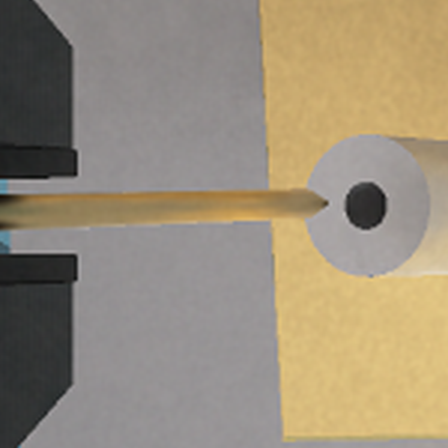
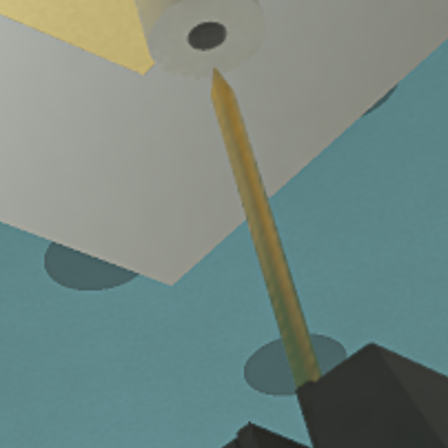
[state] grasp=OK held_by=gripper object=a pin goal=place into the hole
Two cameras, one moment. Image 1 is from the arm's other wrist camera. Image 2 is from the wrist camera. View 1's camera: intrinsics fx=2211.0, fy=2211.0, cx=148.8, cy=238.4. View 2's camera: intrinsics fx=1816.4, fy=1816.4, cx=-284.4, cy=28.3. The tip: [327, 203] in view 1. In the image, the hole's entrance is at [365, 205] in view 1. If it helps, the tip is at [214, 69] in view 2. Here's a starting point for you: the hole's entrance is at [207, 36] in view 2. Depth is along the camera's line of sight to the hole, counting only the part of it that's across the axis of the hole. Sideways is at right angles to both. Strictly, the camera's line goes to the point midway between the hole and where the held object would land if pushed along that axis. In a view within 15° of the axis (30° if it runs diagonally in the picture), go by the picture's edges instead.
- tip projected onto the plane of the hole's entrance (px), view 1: [358, 203]
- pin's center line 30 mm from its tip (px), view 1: [70, 210]
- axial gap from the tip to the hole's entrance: 4.4 mm
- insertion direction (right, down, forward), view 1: [0.56, 0.00, 0.83]
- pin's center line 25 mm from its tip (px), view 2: [290, 319]
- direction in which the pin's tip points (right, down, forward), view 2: [-0.02, -0.70, 0.71]
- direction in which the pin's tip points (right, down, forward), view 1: [0.54, -0.03, 0.84]
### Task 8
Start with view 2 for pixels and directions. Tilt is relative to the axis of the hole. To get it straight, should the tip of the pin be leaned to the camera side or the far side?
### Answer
Lean it 1.6° to the far side.
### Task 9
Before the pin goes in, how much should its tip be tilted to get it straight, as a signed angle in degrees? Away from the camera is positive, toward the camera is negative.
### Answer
+1.6°
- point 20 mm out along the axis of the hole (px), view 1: [210, 201]
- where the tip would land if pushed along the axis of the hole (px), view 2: [203, 32]
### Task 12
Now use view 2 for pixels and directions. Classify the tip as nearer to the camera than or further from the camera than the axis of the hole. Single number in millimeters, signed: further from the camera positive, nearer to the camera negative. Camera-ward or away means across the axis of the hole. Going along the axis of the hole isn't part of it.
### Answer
-0.5
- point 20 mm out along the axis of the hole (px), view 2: [265, 217]
